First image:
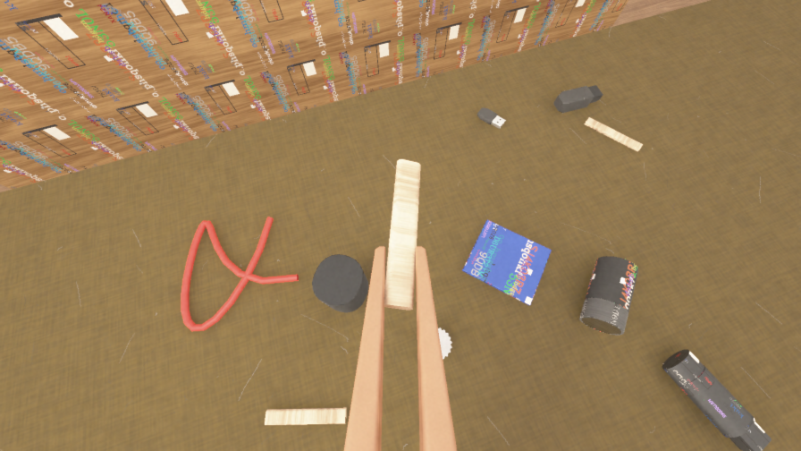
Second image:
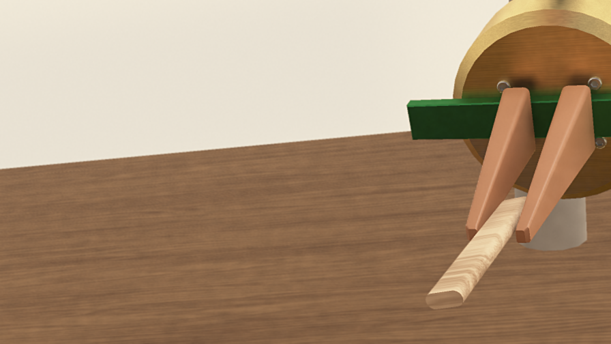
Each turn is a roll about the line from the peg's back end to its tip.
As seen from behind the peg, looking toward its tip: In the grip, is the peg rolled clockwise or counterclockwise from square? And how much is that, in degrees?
14.0 degrees clockwise
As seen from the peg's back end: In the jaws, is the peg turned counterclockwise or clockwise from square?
Clockwise
